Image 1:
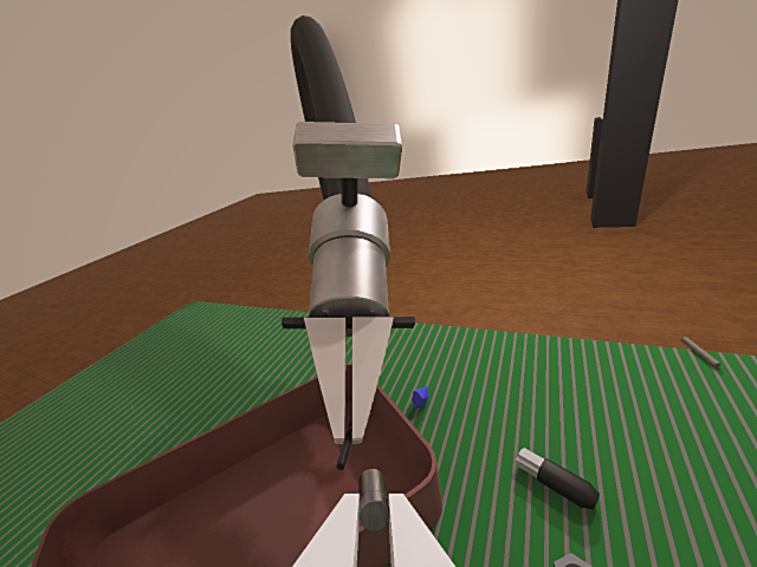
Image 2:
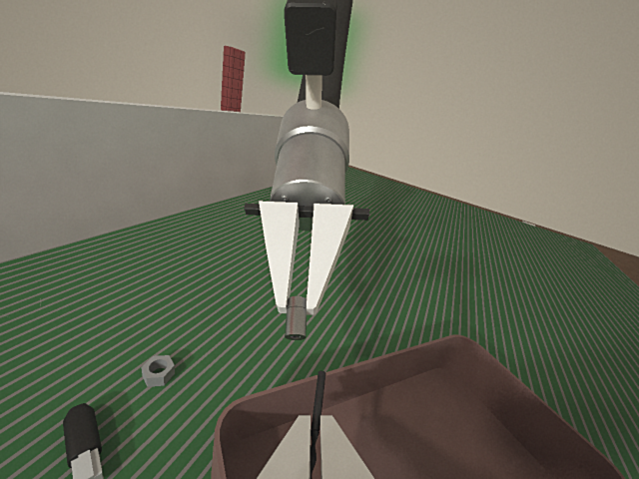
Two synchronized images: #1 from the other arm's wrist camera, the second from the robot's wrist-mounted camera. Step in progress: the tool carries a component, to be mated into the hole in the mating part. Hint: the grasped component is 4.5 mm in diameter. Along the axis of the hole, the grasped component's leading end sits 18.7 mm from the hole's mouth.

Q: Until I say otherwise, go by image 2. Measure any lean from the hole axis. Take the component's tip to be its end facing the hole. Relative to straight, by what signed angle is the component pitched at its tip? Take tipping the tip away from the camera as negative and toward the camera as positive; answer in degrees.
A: -6°
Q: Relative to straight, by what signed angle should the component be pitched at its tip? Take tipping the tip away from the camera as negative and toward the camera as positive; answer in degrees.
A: +6°
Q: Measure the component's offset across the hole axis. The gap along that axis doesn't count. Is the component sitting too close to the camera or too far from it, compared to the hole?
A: Too far
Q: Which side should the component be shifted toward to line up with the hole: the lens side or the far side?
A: the lens side
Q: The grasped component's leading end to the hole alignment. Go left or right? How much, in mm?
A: left, 16.0 mm
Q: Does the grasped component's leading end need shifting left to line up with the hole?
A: yes
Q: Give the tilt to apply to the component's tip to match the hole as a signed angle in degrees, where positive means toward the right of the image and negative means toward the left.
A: -8°
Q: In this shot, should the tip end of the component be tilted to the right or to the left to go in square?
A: It should be tilted to the left.
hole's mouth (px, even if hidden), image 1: [371, 482]
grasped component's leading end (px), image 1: [340, 466]
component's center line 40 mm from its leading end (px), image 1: [351, 427]
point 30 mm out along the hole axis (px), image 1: [369, 451]
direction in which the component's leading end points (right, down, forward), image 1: [-0.08, 0.11, -0.99]
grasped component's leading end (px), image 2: [322, 371]
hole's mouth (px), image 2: [295, 337]
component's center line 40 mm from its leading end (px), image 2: [311, 459]
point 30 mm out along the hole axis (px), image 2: [292, 393]
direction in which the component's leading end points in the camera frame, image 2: [0.14, -0.74, 0.65]
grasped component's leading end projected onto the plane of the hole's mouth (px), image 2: [321, 338]
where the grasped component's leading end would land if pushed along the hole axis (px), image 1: [338, 487]
